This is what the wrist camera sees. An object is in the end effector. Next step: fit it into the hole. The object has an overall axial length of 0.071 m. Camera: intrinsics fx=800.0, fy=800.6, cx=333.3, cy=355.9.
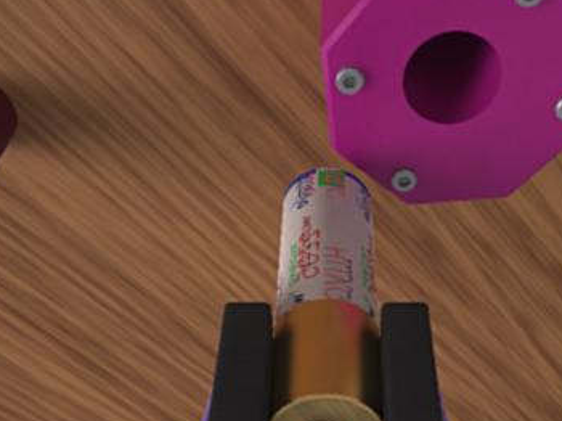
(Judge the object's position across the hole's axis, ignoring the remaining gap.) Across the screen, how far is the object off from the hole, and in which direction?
31 mm to the left
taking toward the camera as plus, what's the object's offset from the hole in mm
-24 mm
